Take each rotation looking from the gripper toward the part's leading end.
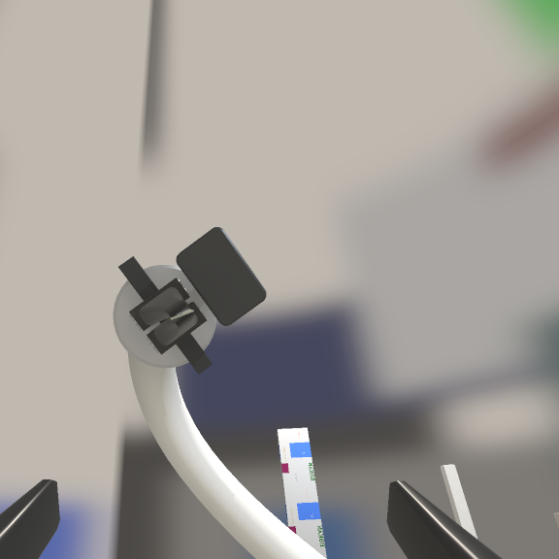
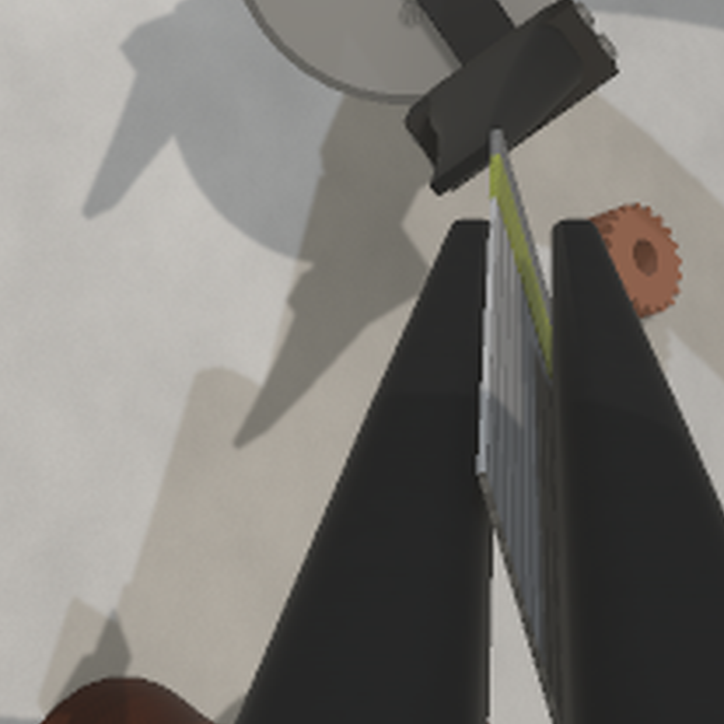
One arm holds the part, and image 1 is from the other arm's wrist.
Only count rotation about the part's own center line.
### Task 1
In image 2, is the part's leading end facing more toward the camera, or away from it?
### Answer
Away
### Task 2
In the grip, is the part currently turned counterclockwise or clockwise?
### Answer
Counterclockwise
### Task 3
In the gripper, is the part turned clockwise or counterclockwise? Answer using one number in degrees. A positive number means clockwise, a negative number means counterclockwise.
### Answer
-16
